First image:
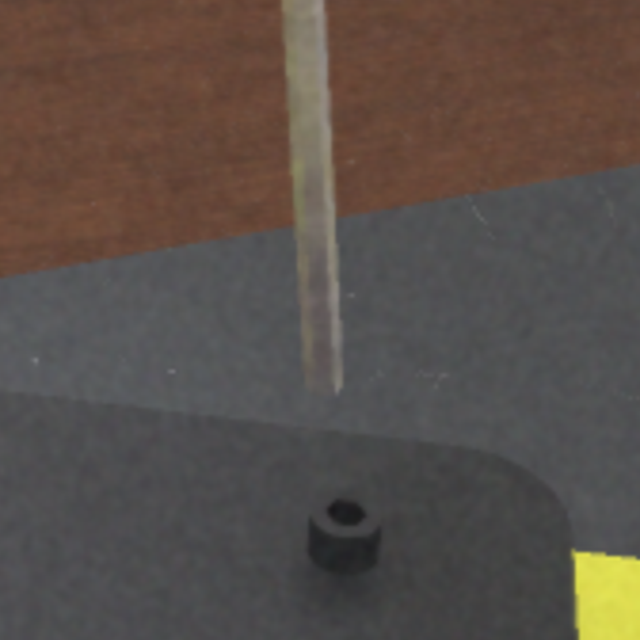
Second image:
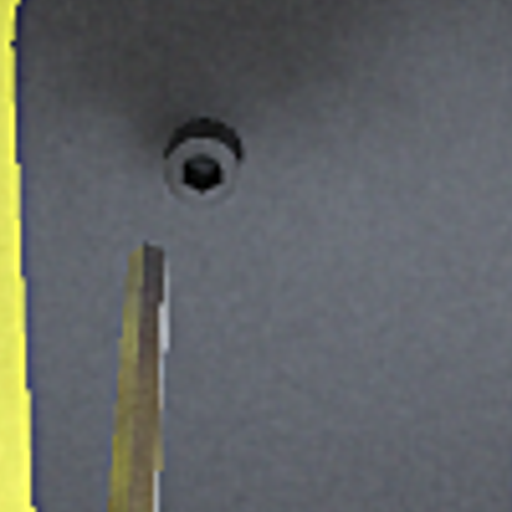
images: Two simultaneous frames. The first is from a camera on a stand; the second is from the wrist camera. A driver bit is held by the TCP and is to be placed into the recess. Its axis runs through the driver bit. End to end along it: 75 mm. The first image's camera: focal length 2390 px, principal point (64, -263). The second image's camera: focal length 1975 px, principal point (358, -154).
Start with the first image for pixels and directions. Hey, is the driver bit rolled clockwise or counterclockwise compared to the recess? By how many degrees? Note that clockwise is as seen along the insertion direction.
Can't tell exactly from this view: somewhere between 2° counterclockwise and 32° counterclockwise. A closer look or another angle would help.

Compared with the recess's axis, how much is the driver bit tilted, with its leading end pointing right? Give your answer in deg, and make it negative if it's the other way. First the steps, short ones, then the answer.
Leading end at (324, 386)
30 mm back along its center line: (306, 65)
If it were straight, that would be at (350, 55)
The difference has a component of 42.4 px left
At about 13.62 px/mm, that's 42.4 / 13.62 = 3.1 mm
Its rear end leans asin(3.1 / 30) = 6° that way, so its leading end points right
Final answer: 6

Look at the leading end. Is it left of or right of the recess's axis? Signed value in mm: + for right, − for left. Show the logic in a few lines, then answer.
Leading end at (324, 386), recess at (346, 512)
Gap along the axis ≈ 9.4 mm
Pushed straight in, it lands at (316, 481)
Its miss has a component of 32.1 px left
Scale that way ≈ 12.66 px/mm
Offset = 32.1 / 12.66 = 2.5 mm
Final answer: -2.5

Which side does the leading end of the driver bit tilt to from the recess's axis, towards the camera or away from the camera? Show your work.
Leading end at (324, 386)
30 mm back along its center line: (306, 65)
If it were straight, that would be at (350, 55)
The difference has a component of 11.1 px towards the camera
At about 6.8 px/mm, that's 11.1 / 6.8 = 1.6 mm
Its rear end leans asin(1.6 / 30) = 3° that way, so its leading end points away from the camera
Final answer: away

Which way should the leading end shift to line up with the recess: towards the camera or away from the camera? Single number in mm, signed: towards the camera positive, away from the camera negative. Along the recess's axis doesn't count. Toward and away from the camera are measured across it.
3.2
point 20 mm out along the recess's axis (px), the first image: (364, 302)
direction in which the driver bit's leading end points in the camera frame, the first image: [0.09, 0.90, 0.42]
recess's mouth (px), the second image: (202, 173)
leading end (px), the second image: (148, 260)
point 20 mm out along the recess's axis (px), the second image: (182, 297)
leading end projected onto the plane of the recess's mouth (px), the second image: (159, 204)

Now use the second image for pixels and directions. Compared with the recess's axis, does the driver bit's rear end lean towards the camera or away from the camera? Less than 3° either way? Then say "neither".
away

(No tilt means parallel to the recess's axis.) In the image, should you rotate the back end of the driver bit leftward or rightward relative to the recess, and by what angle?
Leftward, 4°

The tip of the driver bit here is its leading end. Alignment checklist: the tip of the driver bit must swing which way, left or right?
right
